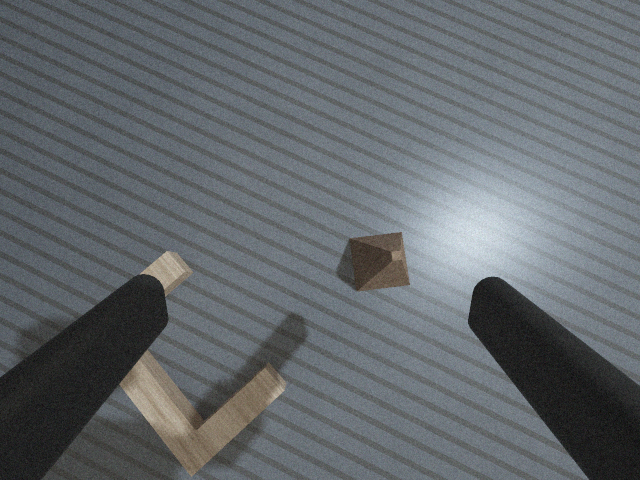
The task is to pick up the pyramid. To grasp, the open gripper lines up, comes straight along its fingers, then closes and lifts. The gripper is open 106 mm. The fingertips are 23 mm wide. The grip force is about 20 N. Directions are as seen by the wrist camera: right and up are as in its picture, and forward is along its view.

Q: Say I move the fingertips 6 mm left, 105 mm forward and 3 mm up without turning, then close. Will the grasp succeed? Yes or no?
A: No
